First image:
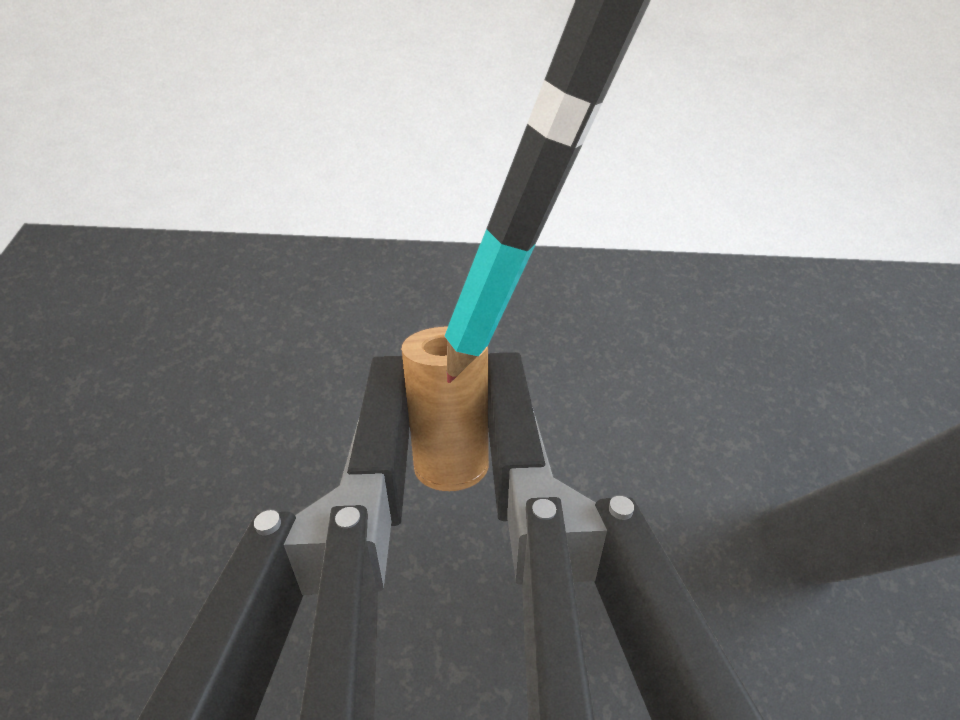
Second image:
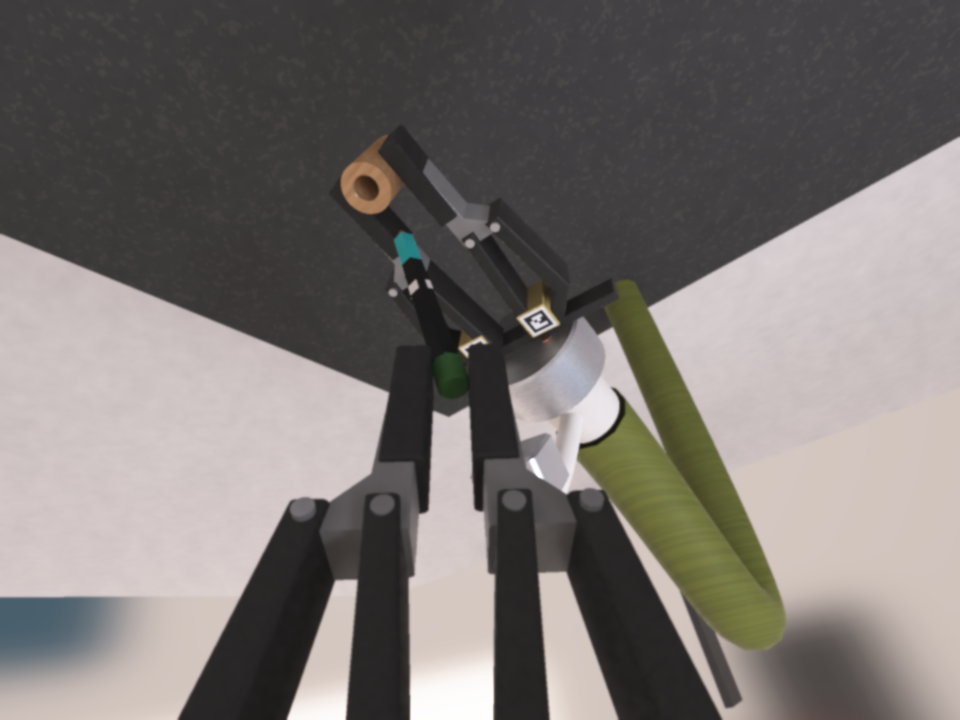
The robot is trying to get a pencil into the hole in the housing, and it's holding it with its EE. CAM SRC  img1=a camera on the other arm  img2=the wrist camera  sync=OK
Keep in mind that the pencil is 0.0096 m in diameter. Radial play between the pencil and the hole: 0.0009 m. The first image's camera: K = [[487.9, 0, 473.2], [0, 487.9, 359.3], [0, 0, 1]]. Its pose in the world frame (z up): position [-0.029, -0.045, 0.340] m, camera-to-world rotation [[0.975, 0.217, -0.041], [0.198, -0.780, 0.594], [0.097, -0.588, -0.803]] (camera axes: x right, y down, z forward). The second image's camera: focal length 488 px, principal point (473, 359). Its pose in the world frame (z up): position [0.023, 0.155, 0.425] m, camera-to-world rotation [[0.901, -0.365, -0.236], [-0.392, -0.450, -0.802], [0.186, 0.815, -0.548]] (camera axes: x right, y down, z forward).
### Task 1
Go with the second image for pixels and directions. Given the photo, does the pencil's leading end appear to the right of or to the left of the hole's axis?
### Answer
Right
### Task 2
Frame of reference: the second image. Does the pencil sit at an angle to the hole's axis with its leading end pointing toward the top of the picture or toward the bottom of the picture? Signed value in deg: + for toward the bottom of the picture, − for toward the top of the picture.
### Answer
2
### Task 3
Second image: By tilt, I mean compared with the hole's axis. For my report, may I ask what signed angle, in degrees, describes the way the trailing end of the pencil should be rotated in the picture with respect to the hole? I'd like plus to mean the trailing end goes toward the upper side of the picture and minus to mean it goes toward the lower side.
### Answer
-2°
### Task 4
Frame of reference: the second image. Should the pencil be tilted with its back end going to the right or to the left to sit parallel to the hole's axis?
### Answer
Left
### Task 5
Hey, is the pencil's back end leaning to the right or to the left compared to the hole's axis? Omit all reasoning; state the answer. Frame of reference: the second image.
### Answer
Right
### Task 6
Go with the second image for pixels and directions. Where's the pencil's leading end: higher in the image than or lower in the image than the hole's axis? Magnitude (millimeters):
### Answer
17.8 mm lower
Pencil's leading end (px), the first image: (448, 381)
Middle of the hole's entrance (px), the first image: (444, 344)
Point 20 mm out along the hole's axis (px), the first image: (440, 272)
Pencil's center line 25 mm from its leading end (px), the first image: (487, 292)
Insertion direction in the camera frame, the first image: [0.02, 0.88, 0.48]
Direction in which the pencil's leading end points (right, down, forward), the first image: [-0.33, 0.71, 0.62]
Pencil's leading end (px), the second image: (400, 231)
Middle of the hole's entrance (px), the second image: (366, 188)
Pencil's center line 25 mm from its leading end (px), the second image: (408, 254)
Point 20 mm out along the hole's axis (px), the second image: (350, 206)
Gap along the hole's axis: 2.5 mm
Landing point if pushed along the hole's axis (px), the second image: (402, 229)
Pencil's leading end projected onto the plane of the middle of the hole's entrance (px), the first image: (449, 390)
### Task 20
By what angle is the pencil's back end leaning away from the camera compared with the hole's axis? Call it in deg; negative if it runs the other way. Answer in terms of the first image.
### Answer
-14
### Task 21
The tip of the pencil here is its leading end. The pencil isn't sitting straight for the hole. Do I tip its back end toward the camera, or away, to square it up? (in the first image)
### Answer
Away
